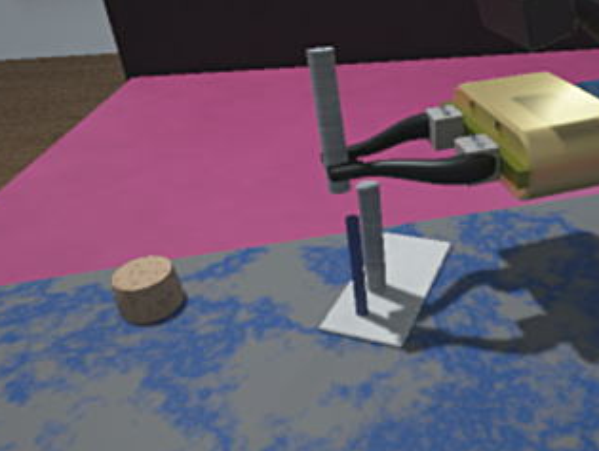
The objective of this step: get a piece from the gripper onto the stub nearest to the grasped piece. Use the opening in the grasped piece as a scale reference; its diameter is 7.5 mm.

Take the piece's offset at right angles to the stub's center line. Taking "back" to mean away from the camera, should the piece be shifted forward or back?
forward

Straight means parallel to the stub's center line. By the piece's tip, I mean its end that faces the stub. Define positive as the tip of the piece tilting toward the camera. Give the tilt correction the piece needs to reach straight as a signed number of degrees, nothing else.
-9

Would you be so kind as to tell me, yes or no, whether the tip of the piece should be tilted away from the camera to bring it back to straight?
Yes

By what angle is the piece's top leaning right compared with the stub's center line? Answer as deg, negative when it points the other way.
-1

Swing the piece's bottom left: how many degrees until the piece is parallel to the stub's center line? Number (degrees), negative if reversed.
+1
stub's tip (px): (352, 218)
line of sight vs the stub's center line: 59°
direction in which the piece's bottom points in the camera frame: [0.09, 0.93, 0.35]
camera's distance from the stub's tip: 29.5 cm
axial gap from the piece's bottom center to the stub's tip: 1.4 cm
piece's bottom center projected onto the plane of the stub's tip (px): (342, 213)
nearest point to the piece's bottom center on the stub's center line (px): (349, 194)
